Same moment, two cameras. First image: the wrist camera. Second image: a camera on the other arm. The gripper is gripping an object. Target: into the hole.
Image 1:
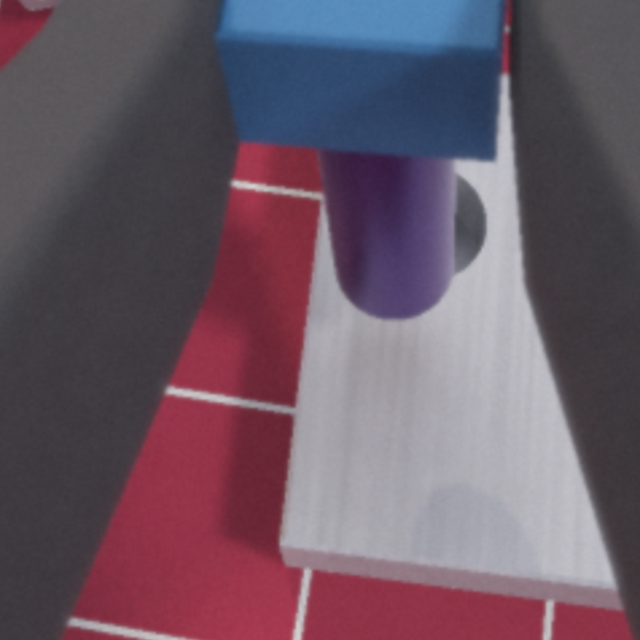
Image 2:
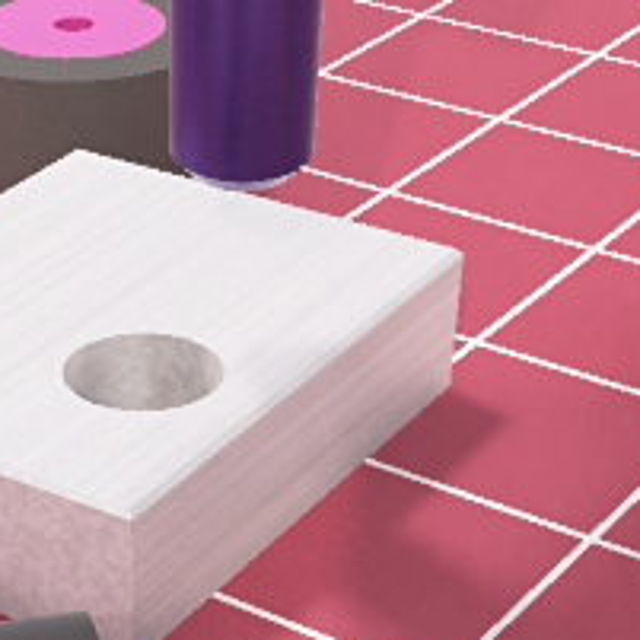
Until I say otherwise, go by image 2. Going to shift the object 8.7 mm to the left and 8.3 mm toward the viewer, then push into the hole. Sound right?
Not yet. Swing the object's back end 4.8° away from the viewer, pivoting on its bottom. Then make that move, and push it straight in.
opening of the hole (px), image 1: [425, 222]
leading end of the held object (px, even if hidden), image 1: [394, 270]
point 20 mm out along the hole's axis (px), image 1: [430, 159]
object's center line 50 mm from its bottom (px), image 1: [378, 32]
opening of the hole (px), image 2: [143, 371]
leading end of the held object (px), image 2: [240, 166]
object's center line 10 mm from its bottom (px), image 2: [244, 58]
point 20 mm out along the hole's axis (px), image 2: [141, 159]
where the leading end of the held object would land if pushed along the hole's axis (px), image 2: [236, 329]
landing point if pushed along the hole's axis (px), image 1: [392, 312]
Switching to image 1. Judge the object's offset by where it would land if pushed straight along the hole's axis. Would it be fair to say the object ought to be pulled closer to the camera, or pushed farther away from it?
pushed
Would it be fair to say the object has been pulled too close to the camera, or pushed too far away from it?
pulled
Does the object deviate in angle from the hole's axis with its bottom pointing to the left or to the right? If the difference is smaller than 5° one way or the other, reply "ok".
ok
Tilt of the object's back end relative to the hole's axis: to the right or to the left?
left
